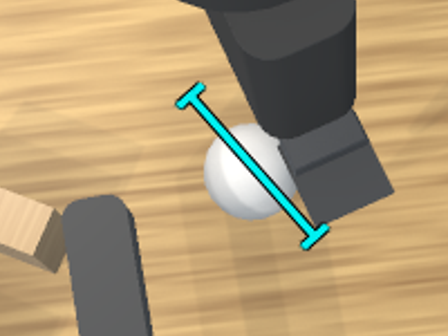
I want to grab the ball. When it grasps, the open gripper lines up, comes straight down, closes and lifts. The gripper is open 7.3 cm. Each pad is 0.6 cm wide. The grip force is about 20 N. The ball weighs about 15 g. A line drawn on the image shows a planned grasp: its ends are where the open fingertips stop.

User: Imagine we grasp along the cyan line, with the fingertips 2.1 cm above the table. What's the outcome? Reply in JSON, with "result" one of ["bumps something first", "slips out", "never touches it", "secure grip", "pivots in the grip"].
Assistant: {"result": "secure grip"}
